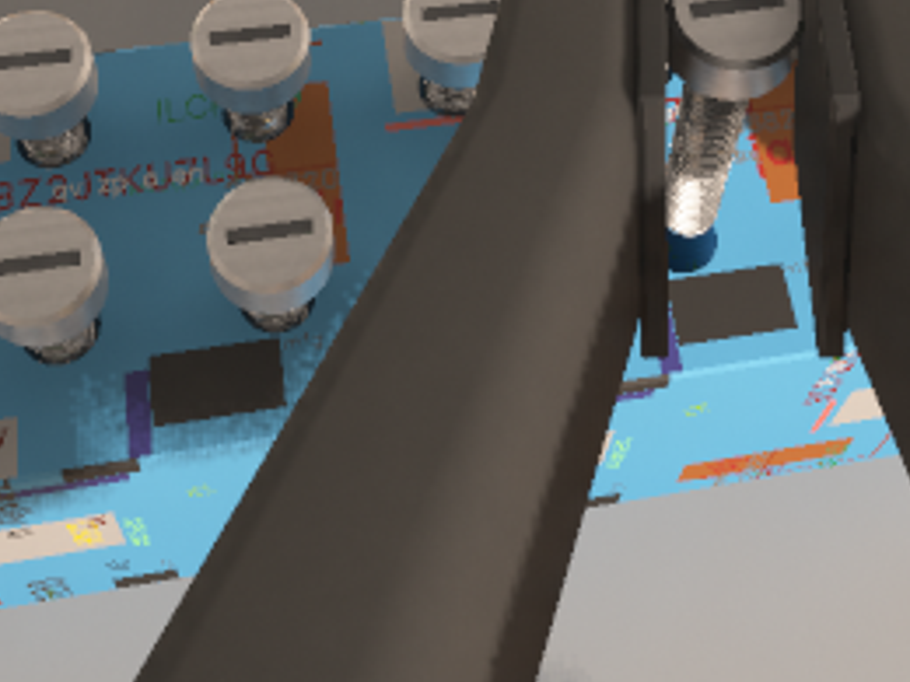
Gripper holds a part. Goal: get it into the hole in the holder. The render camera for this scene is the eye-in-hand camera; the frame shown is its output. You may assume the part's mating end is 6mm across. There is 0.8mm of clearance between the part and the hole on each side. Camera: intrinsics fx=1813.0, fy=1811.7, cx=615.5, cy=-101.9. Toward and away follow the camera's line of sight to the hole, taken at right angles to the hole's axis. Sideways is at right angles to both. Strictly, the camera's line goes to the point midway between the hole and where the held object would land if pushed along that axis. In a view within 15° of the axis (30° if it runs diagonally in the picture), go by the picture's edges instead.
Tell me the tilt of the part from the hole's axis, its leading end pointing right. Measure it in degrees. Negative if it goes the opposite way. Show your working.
Leading end at (687, 209)
30 mm back along its center line: (722, 67)
If it were straight, that would be at (740, 68)
The difference has a component of 17.1 px left
At about 11.77 px/mm, that's 17.1 / 11.77 = 1.5 mm
Its back end leans asin(1.5 / 30) = 3° that way, so its leading end points right
=> 3
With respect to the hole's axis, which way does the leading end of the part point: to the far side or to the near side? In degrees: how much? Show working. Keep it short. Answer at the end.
If it were straight, the part would be seen about 25° from end-on
It's seen about 24° from end-on
Its back end leans 25 - 24 = 1° to the near side, so its leading end points to the far side
=> far side, 1°
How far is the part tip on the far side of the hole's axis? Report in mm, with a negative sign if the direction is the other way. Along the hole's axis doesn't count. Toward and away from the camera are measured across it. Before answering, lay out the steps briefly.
Leading end at (687, 209), hole at (681, 238)
Gap along the axis ≈ 8.6 mm
Pushed straight in, it lands at (675, 243)
Its miss has a component of 6.2 px to the near side
Scale that way ≈ 8.96 px/mm
Offset = 6.2 / 8.96 = 0.7 mm
=> -0.7
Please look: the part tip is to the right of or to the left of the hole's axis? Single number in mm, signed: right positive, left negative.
-0.4
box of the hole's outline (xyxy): [645, 205, 717, 273]
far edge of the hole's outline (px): (692, 207)
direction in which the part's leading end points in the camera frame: [-0.06, 0.55, 0.83]
